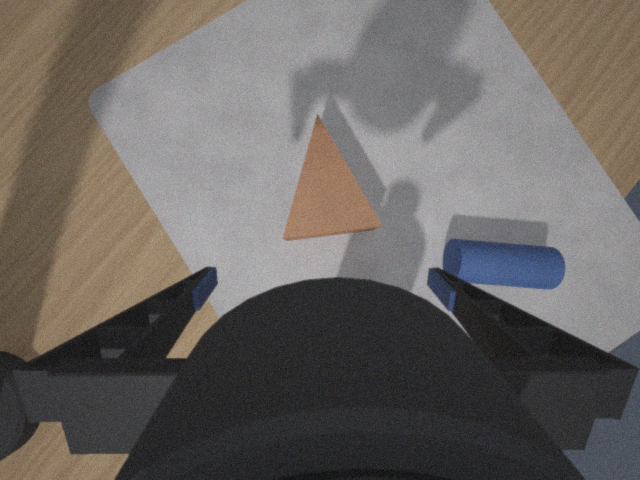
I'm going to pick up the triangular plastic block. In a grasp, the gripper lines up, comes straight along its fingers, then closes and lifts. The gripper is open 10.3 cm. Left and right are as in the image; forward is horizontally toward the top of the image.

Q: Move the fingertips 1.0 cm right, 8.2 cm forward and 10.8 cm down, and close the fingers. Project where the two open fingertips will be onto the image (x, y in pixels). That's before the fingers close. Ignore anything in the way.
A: (270, 170) and (390, 172)

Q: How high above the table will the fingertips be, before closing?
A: 1.5 cm

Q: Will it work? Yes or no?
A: Yes

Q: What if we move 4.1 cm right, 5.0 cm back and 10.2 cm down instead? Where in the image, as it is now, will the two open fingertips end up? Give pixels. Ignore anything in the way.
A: (305, 329) and (431, 329)

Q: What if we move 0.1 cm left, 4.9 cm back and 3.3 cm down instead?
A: (231, 355) and (405, 354)

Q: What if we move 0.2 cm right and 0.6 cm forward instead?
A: (222, 263) and (431, 264)

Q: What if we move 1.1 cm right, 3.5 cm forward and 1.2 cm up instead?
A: (234, 198) and (458, 200)

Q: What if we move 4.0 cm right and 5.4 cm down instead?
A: (303, 270) and (457, 270)

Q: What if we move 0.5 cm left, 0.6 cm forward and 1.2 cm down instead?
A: (215, 263) and (409, 264)

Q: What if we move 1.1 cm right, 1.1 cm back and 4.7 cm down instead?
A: (256, 288) and (417, 289)

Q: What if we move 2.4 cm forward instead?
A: (218, 225) and (426, 227)
